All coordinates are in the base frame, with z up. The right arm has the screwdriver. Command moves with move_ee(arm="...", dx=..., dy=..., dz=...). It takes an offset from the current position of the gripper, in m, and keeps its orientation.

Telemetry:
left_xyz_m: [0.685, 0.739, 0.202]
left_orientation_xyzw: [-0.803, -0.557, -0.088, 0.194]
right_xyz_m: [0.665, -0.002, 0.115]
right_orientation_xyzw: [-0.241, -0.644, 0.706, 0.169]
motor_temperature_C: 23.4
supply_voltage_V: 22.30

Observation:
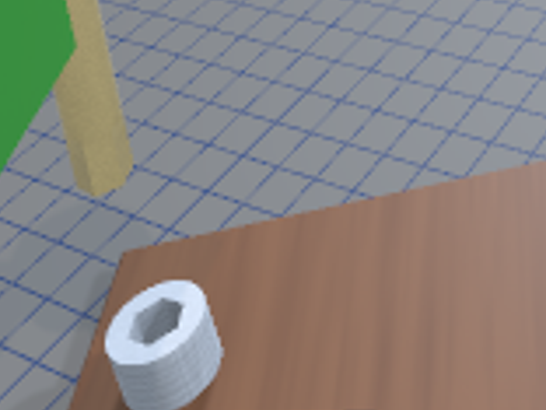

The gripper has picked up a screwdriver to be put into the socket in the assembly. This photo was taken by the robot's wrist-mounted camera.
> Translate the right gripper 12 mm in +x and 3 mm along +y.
move_ee(arm="right", dx=0.012, dy=0.003, dz=0.000)

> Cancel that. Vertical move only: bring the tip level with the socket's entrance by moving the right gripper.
move_ee(arm="right", dx=0.000, dy=0.000, dz=-0.025)
